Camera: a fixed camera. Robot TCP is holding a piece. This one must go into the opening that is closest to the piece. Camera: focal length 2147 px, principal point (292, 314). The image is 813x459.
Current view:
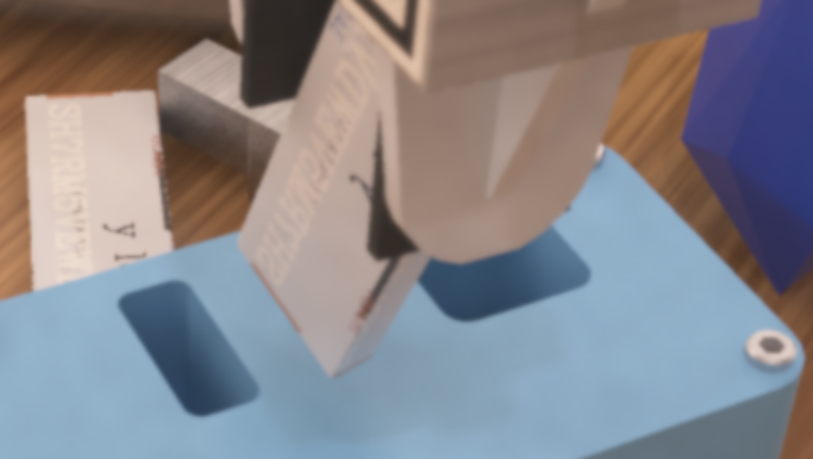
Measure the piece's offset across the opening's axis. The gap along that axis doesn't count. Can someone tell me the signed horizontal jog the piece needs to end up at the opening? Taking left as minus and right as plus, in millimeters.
-14.8 mm
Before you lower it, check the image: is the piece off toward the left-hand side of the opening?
No
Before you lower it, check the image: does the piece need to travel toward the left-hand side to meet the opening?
Yes
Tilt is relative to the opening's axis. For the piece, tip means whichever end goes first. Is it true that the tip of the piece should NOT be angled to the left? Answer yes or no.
yes
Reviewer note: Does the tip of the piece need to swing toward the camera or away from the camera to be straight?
The tip needs to swing 22° toward the camera.
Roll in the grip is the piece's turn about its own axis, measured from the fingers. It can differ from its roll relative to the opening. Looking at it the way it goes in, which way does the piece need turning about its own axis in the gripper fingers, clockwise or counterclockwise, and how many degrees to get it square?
11° clockwise
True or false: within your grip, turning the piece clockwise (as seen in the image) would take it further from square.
False
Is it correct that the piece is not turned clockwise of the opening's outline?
Yes
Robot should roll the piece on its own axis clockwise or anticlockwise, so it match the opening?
clockwise
